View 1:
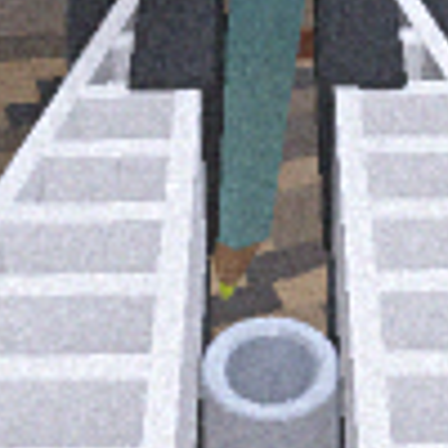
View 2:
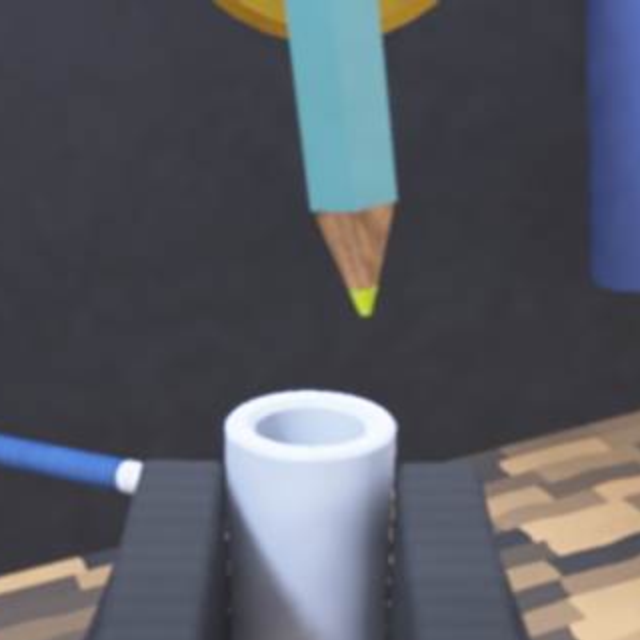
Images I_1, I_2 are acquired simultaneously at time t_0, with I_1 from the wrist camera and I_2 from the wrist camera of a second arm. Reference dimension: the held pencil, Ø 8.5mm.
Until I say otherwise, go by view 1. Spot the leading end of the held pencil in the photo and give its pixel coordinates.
(225, 295)
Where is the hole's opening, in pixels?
(270, 364)
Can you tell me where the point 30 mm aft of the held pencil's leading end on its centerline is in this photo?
(256, 73)
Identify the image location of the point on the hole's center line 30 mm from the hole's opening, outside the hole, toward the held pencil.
(266, 150)
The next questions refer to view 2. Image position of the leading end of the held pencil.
(365, 313)
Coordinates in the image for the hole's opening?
(310, 421)
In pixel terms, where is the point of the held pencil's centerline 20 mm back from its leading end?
(340, 84)
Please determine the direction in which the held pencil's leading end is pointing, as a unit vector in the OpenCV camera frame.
[0.12, 0.90, 0.42]
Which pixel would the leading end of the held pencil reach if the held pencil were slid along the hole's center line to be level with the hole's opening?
(362, 421)
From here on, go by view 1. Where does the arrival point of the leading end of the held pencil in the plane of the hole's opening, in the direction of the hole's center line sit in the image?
(228, 367)
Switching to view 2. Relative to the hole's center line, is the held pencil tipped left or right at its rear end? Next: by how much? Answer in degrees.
Left, 8°
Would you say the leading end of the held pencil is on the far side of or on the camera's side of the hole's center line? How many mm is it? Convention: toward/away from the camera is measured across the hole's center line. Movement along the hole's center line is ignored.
0 mm
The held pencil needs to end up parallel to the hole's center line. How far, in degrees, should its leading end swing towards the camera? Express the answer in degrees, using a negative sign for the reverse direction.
0
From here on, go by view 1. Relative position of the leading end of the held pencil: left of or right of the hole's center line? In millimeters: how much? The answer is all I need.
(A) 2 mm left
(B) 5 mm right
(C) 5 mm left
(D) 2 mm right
C
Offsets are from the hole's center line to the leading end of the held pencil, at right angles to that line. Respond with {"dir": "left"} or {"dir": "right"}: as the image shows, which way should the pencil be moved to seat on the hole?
{"dir": "right"}
